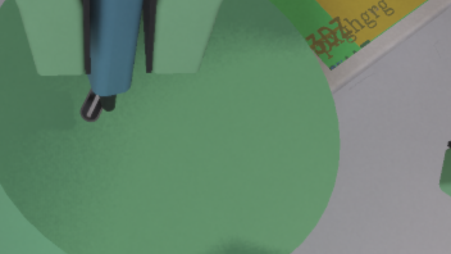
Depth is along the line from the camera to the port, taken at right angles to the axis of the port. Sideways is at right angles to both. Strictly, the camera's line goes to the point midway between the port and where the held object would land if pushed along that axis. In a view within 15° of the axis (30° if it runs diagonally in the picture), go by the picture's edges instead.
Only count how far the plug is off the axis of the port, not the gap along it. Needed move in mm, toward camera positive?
-1.2 mm

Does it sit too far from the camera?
No.

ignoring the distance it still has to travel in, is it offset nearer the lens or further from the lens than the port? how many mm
nearer the lens, 1.2 mm

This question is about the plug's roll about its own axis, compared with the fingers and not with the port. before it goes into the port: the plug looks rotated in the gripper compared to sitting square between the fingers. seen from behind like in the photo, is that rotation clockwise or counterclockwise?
counterclockwise

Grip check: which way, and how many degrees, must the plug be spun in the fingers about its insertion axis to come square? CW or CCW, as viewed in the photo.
CW 14°

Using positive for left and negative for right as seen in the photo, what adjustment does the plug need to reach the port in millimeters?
+0.9 mm

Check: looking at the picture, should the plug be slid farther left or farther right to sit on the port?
Farther left

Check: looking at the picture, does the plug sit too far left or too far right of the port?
Too far right

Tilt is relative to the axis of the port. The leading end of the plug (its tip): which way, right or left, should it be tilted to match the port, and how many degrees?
Left, 11°

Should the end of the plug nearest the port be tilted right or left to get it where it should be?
left

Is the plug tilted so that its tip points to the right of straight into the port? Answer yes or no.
yes

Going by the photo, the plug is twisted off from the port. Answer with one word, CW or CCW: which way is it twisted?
CCW

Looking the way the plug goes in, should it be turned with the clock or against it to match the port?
With it

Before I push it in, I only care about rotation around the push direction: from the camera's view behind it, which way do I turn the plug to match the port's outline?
Clockwise
